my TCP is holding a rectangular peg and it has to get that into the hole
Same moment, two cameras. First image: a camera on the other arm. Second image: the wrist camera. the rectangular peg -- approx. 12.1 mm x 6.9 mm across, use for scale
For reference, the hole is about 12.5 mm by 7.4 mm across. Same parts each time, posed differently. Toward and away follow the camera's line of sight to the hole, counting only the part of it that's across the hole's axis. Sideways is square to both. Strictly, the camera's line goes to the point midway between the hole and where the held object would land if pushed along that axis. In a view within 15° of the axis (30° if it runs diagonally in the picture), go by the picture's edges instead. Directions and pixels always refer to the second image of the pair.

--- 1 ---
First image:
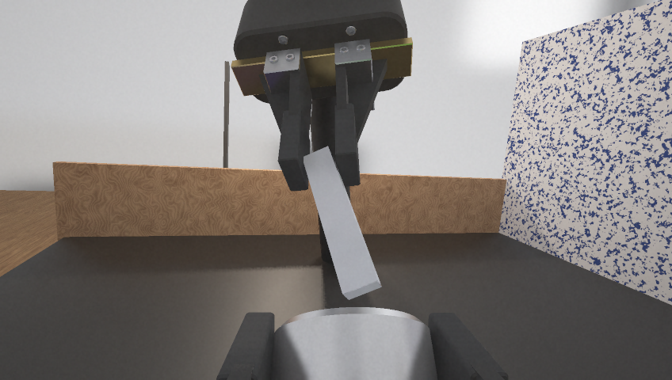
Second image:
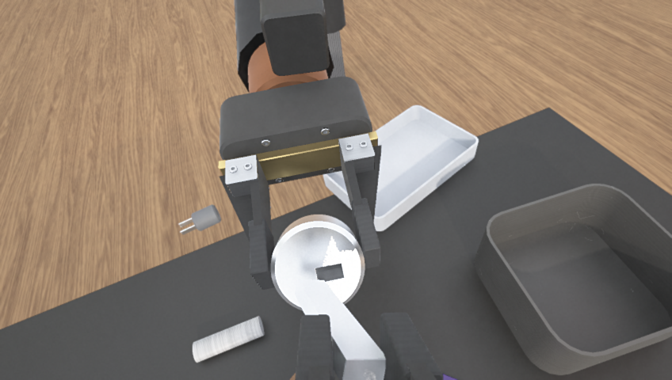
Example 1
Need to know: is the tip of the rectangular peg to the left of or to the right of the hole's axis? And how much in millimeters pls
left, 9.4 mm
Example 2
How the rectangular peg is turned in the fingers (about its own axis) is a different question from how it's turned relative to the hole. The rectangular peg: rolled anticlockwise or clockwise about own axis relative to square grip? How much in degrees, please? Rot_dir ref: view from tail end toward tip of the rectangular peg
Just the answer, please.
clockwise, 10.0 deg
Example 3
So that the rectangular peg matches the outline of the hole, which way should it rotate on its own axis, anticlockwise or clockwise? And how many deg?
anticlockwise, 20.7 deg

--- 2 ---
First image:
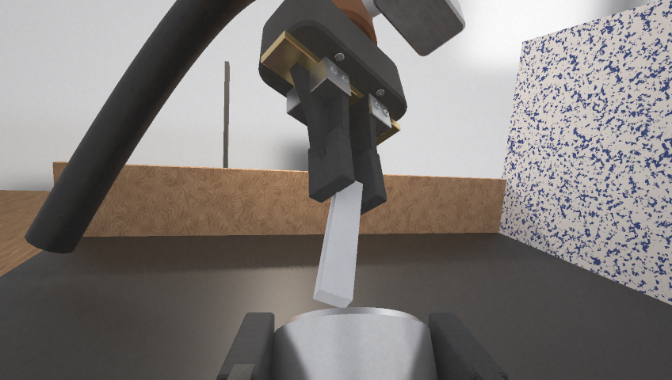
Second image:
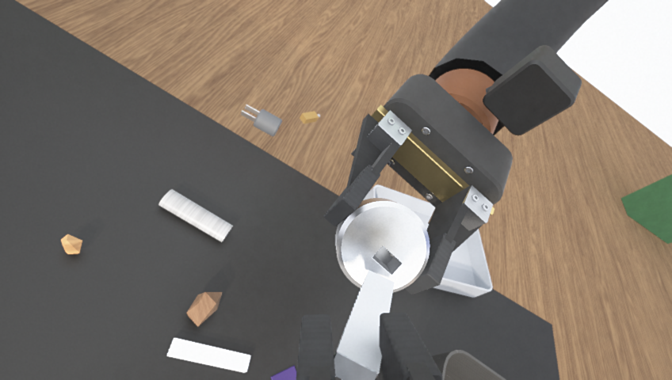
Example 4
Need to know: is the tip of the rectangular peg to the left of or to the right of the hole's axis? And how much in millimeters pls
left, 8.3 mm
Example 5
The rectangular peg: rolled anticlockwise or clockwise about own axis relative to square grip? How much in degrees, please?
clockwise, 22.1 deg
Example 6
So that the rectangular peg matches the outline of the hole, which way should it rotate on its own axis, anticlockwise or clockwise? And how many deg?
clockwise, 19.3 deg

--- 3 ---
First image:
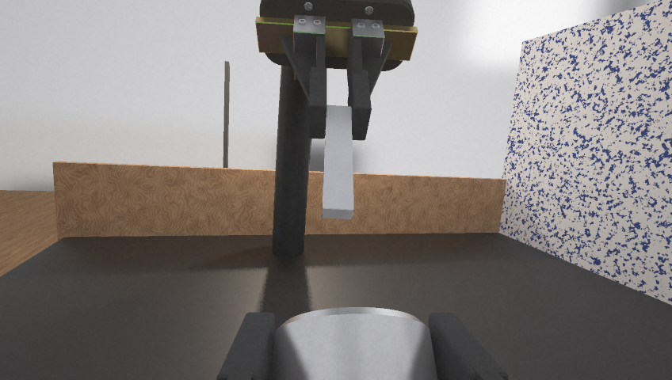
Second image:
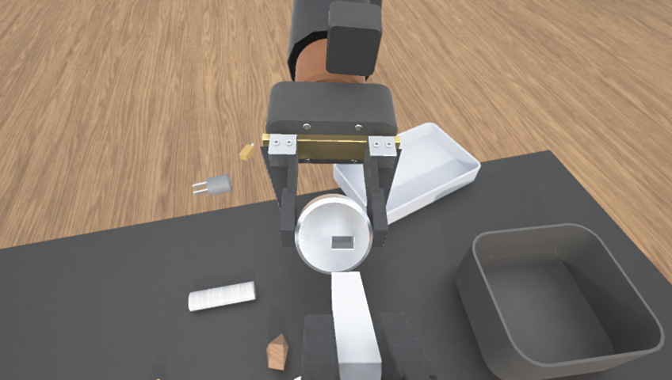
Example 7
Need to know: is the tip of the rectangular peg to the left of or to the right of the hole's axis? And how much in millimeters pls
left, 3.4 mm
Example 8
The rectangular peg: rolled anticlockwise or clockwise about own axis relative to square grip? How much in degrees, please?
0.0 deg
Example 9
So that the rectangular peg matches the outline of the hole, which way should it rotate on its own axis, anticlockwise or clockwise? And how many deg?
clockwise, 1.0 deg
